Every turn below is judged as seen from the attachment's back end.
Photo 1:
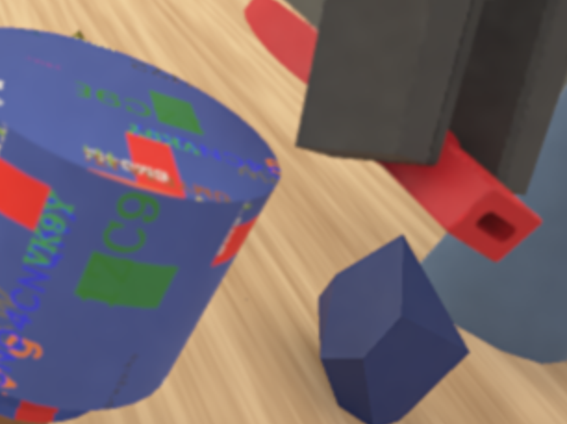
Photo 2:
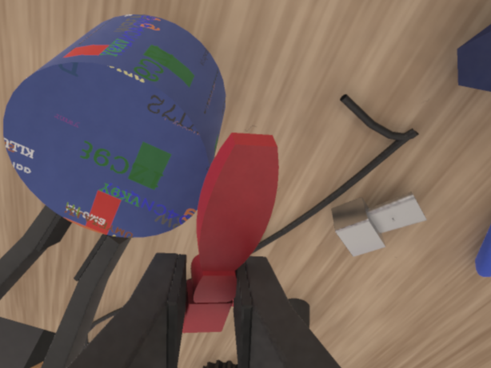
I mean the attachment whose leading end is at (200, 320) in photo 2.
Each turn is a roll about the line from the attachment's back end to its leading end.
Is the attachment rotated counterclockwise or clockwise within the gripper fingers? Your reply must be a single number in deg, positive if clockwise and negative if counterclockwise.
-9
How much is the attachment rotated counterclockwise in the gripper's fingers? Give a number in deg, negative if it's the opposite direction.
9
